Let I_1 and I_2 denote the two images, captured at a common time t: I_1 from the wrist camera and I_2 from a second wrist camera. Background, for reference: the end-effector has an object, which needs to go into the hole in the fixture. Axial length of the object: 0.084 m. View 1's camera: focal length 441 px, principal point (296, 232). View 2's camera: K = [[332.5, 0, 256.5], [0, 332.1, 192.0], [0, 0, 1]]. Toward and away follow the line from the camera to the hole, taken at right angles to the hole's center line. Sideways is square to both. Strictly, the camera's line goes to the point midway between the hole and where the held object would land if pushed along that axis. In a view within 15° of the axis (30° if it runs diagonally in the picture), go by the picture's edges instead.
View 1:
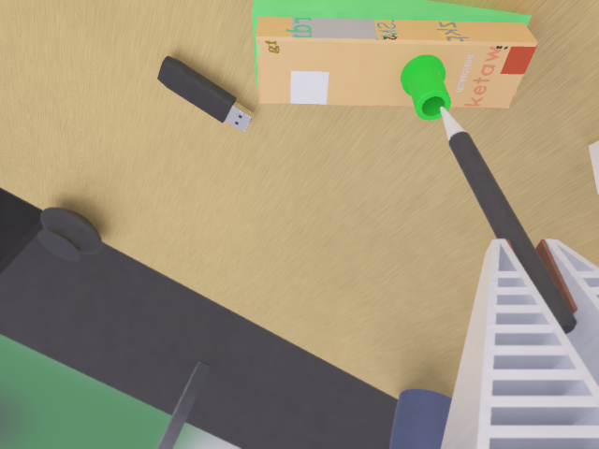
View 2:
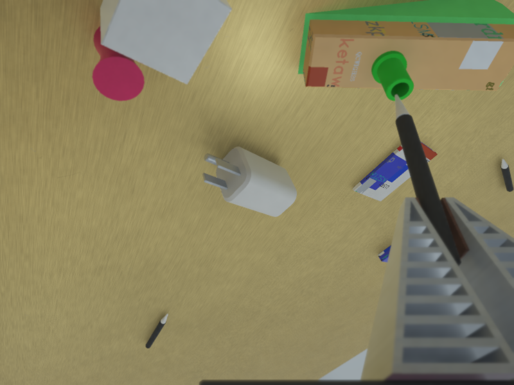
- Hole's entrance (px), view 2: (400, 90)
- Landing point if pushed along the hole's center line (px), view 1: (440, 103)
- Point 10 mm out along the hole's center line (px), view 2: (406, 103)
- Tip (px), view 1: (441, 107)
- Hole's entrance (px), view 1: (433, 106)
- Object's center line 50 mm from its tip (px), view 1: (500, 215)
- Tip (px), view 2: (396, 95)

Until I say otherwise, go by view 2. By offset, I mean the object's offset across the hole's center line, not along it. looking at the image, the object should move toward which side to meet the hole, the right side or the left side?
the right side

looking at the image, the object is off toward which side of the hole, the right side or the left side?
the left side
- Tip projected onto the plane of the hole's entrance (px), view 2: (394, 92)
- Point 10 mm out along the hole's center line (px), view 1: (439, 124)

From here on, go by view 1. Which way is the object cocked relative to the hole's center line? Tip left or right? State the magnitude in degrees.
Left, 5 degrees
